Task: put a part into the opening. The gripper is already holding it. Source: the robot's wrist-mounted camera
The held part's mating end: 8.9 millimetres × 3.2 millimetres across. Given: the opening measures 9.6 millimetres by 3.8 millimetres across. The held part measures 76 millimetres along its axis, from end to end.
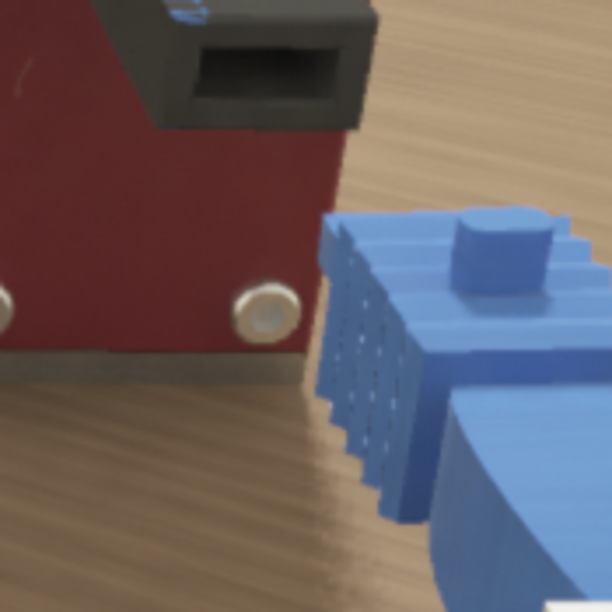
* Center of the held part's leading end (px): (390, 234)
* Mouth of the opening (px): (268, 75)
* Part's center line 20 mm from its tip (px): (498, 396)
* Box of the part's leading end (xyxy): [319, 211, 461, 257]
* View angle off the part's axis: 32.0°
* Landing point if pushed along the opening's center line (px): (307, 110)
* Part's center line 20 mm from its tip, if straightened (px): (497, 396)
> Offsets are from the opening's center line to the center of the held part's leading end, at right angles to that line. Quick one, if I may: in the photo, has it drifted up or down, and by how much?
Down, 3 mm
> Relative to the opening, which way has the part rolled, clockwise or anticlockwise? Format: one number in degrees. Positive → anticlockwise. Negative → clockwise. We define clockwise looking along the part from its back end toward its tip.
1.9
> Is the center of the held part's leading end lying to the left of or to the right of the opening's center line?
Right
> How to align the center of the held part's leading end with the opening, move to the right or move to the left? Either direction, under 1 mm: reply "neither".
Left
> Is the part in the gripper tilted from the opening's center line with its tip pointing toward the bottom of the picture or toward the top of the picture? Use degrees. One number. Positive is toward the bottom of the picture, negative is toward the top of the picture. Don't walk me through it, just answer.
0.0
